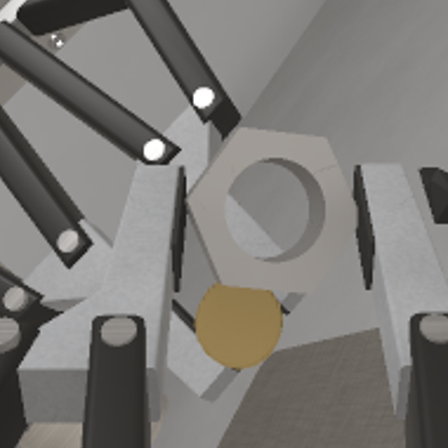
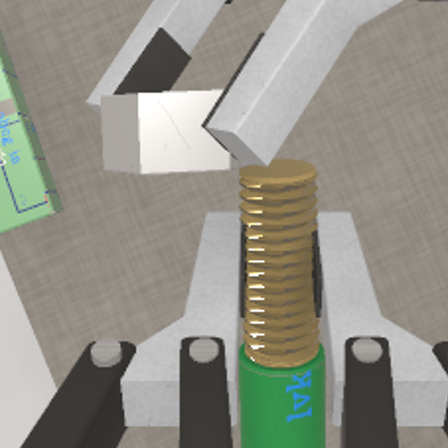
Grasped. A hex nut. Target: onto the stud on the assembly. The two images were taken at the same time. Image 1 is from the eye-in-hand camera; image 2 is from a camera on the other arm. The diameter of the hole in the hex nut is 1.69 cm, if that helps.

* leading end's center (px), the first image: (263, 209)
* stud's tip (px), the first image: (238, 321)
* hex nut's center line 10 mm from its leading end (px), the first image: (272, 209)
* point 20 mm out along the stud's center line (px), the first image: (236, 323)
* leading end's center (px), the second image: (185, 166)
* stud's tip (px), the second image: (277, 167)
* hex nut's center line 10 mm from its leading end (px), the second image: (183, 112)
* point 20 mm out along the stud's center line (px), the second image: (275, 67)
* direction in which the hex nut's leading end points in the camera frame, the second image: [0.04, 1.00, 0.00]
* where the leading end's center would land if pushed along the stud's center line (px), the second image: (186, 183)
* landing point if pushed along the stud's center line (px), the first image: (263, 211)
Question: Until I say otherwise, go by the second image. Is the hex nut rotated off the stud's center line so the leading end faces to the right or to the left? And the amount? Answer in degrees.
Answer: 1° right
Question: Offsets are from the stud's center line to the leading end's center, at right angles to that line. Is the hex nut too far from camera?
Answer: No
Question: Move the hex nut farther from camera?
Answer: Yes
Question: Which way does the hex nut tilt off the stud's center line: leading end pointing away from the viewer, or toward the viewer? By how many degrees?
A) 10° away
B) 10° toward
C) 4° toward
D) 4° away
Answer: B
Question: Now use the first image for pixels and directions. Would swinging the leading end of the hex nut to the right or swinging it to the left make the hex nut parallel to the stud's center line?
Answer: right
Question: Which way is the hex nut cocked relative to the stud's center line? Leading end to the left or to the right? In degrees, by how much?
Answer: 8° left
